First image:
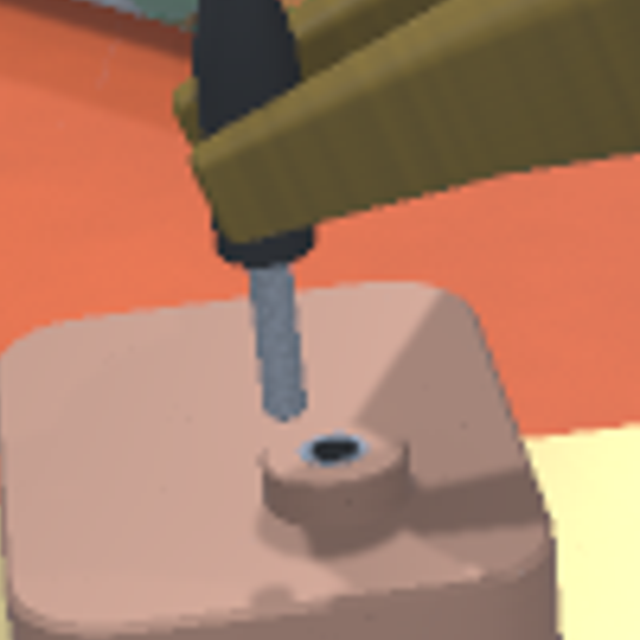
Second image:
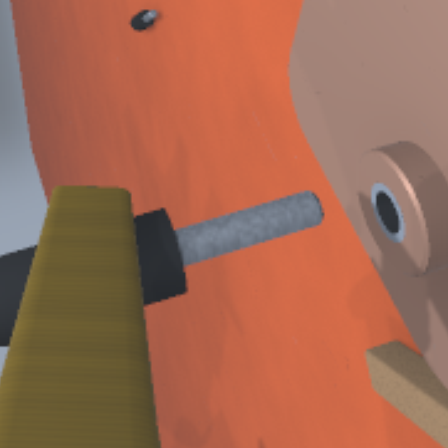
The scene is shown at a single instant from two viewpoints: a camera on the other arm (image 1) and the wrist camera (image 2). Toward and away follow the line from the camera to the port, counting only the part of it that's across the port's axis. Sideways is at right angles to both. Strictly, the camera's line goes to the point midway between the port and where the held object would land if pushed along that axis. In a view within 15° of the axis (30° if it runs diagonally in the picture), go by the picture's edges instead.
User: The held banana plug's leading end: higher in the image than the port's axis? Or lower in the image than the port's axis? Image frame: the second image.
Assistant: higher

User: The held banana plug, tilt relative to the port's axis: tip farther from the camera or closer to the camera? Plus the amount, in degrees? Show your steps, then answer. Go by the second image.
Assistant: If it were straight, the held banana plug would be seen about 68° from end-on
It's seen about 73° from end-on
Its rear end leans 73 - 68 = 5° farther from the camera, so its tip points closer to the camera
=> closer, 5°

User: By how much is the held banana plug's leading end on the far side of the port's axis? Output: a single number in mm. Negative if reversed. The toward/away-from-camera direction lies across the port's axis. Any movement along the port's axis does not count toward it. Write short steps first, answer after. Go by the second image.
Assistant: The second image: tip at (318, 205), port at (387, 212)
The first image: tip at (286, 413), port at (333, 449)
Let g be the gap along the axis, d the offset away from the second image's camera, and s the offset downward in the second image
s ≈ -2.7 mm
In the second image it looks 7.4 mm out along the axis: 0.9 g + 0.44 d + 0.01 s = 7.4
In the first image it looks 3.8 mm out along the axis: 0.89 g - 0.42 d - 0.15 s = 3.8
Solving: g = 6.0 mm, d = 4.6 mm
=> 4.6
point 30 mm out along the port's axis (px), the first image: (305, 153)
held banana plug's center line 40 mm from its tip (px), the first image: (240, 21)
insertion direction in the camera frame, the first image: [0.14, 0.90, 0.42]
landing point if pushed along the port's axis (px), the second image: (362, 193)
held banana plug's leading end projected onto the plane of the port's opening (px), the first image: (292, 470)
